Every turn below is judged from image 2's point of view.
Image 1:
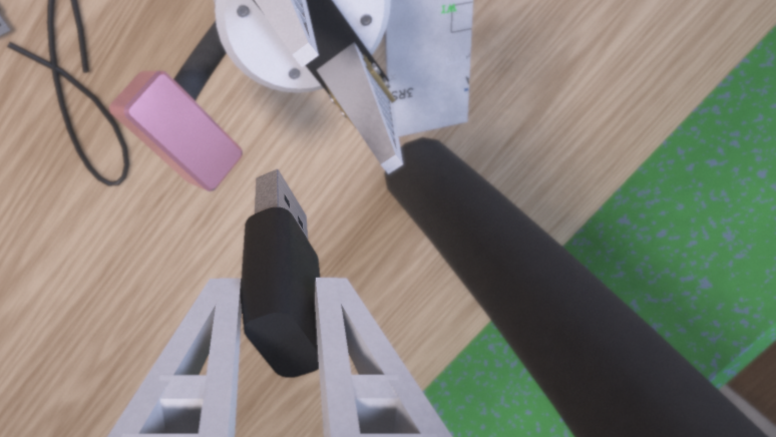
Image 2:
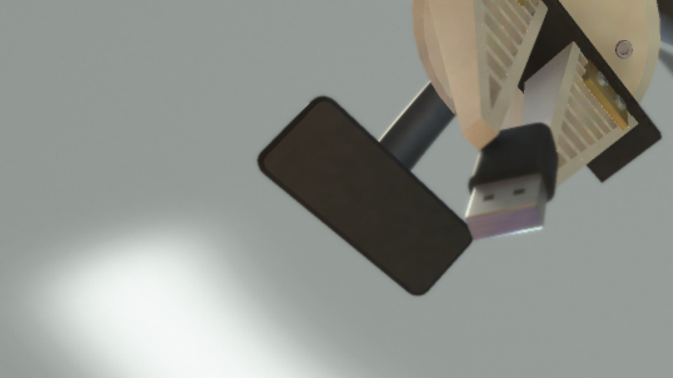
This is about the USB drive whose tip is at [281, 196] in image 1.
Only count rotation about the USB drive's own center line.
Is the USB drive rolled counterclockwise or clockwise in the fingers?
clockwise
